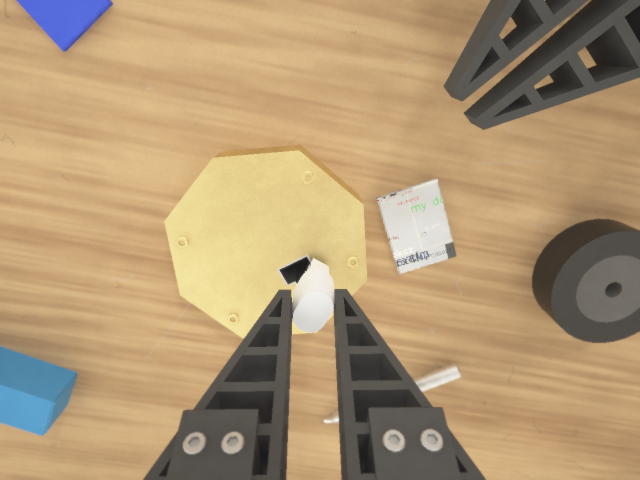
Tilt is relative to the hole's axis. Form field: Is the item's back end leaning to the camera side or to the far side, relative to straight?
The back end leans 4° to the camera side.
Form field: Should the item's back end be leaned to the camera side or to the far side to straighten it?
The back end should be leaned 4° to the far side.
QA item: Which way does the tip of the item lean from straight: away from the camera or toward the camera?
The tip leans 4° away from the camera.
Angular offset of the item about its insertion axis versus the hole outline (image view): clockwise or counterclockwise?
counterclockwise
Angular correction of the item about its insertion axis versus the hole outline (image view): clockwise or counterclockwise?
clockwise
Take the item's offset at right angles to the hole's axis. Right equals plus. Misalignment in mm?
6 mm
